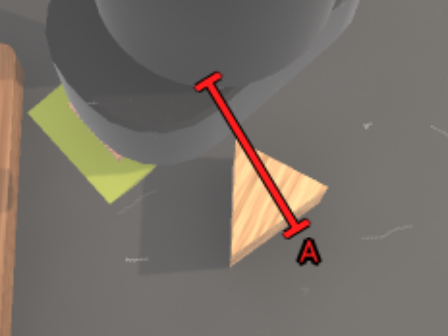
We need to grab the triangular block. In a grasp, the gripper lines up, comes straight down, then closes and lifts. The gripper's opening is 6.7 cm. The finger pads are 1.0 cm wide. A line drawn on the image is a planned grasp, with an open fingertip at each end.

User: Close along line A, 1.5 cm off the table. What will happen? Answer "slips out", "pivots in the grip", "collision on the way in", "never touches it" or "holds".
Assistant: holds
